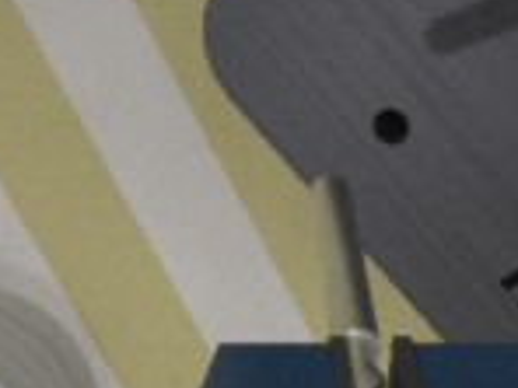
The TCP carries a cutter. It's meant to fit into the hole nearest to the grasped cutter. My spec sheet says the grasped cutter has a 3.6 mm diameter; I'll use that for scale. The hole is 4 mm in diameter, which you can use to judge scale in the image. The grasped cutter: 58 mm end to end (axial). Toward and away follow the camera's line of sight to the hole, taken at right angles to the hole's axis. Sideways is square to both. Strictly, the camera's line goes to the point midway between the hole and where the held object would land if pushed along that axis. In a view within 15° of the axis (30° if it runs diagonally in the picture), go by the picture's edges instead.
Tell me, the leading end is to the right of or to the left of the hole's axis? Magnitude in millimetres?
Left, 2 mm
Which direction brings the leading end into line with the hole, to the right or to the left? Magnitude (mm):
Right, 2 mm
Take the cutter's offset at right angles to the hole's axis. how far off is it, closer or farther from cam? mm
closer, 2 mm
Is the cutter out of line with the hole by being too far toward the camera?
Yes
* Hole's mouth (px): x=391, y=126
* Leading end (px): x=329, y=192
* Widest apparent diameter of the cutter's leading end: 41 px
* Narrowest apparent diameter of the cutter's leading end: 36 px
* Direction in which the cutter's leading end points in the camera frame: [0.00, -0.52, 0.85]
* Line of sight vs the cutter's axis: 27 deg
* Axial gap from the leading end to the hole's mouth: 22 mm
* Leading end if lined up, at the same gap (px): x=334, y=221
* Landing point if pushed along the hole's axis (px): x=387, y=100
